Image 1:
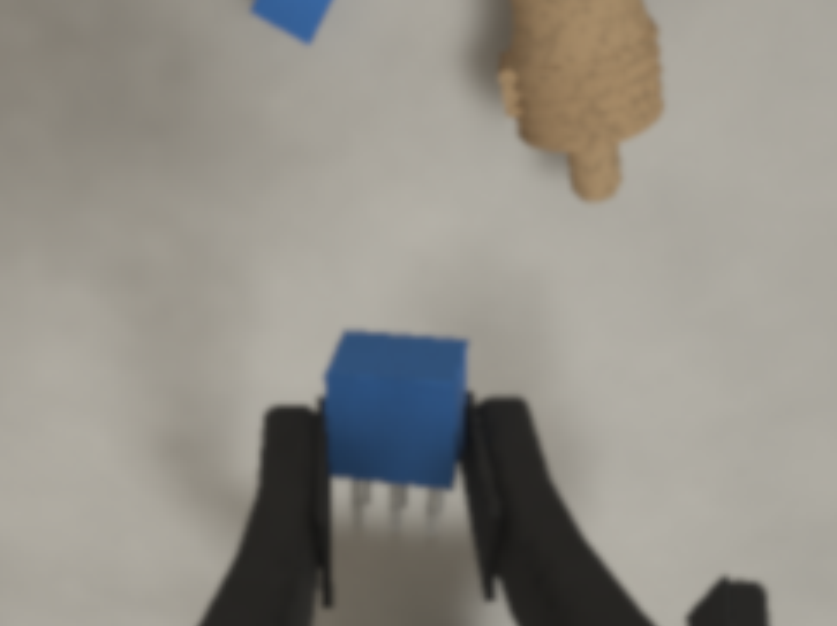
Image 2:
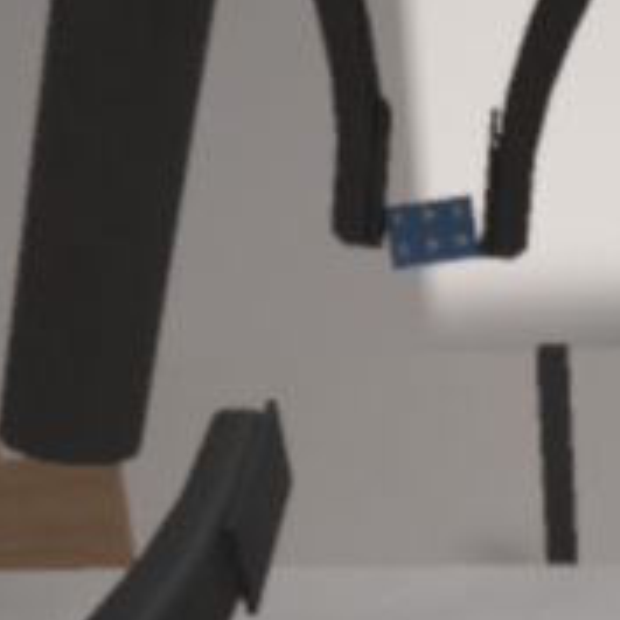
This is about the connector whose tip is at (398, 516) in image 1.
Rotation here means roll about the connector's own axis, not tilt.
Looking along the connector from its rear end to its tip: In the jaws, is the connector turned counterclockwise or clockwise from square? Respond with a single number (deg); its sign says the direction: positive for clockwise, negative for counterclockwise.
13

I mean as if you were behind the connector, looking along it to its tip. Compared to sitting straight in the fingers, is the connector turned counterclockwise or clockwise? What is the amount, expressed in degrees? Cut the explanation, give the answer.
clockwise, 13°
